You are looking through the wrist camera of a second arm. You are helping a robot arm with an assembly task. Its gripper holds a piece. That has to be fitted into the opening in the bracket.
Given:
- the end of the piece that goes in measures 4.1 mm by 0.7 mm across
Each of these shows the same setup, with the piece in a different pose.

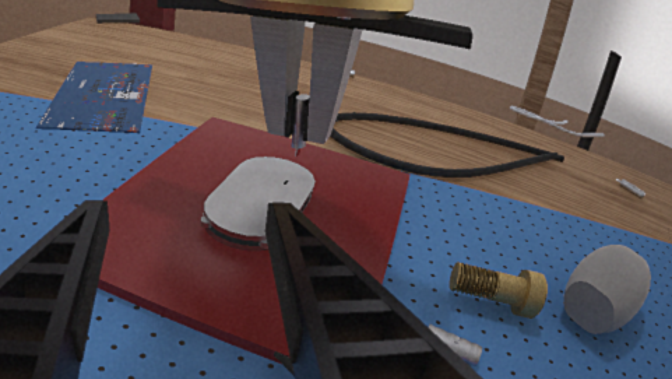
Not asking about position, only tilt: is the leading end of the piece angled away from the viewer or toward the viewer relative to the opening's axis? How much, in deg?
toward, 3 deg
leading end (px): (297, 155)
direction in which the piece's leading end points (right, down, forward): [-0.03, 0.88, 0.48]

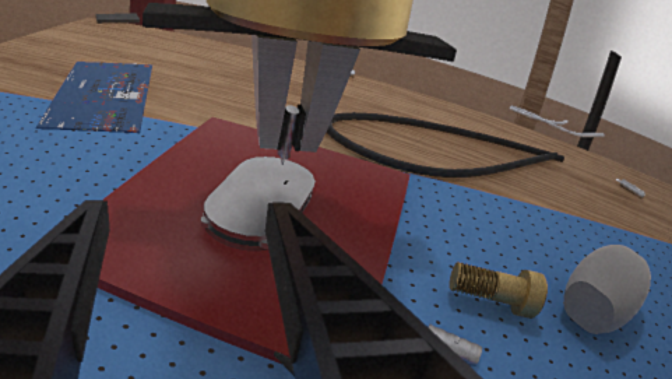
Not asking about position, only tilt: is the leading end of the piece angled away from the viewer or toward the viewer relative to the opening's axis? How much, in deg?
0 deg
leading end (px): (281, 163)
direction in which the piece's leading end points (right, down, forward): [-0.11, 0.83, 0.54]

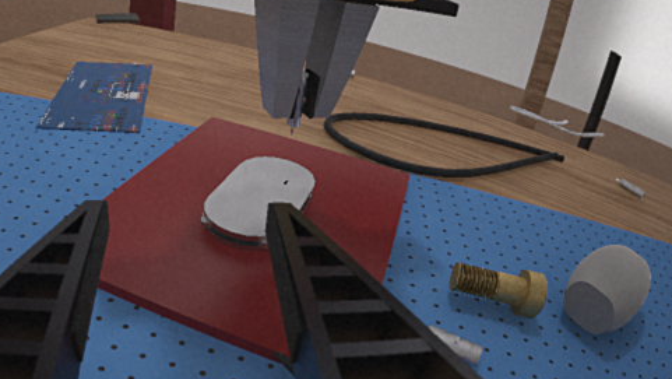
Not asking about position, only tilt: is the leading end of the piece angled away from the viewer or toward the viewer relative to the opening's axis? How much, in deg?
0 deg
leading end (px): (291, 133)
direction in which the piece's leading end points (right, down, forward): [-0.10, 0.84, 0.54]

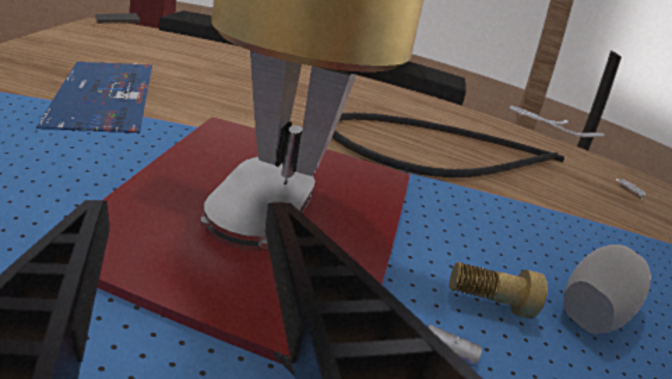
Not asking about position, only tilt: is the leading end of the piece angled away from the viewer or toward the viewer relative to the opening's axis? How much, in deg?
0 deg
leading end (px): (285, 182)
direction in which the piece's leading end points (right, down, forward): [-0.10, 0.84, 0.54]

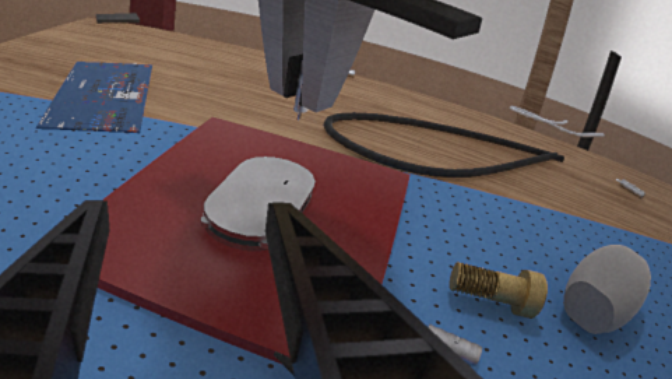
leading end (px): (298, 119)
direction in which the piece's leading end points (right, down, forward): [-0.10, 0.84, 0.54]

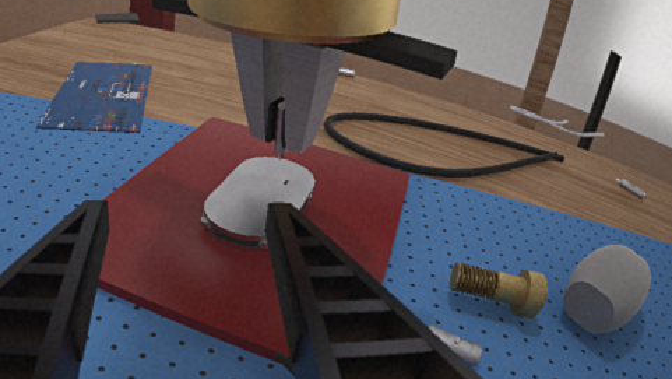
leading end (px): (280, 158)
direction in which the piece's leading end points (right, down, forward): [-0.02, 0.81, 0.59]

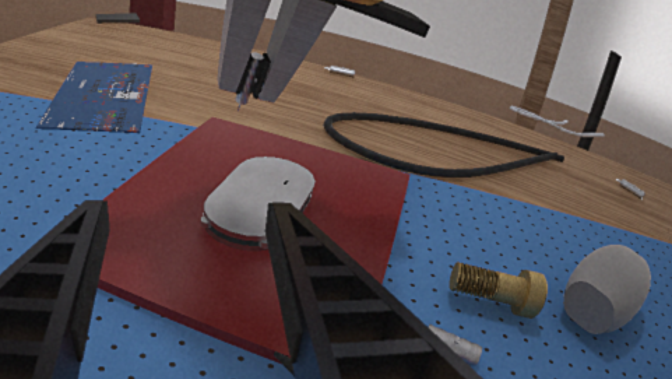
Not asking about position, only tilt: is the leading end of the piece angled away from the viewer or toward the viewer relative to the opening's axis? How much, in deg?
away, 1 deg
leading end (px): (238, 109)
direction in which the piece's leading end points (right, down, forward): [-0.28, 0.79, 0.55]

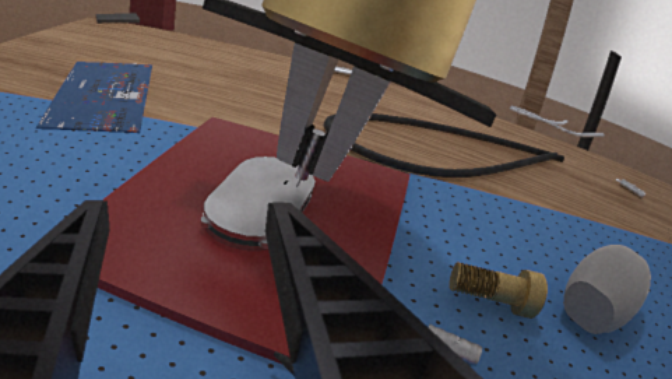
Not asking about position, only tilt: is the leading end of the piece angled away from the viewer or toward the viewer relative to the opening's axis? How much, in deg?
toward, 9 deg
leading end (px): (297, 186)
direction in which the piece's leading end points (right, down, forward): [-0.30, 0.86, 0.42]
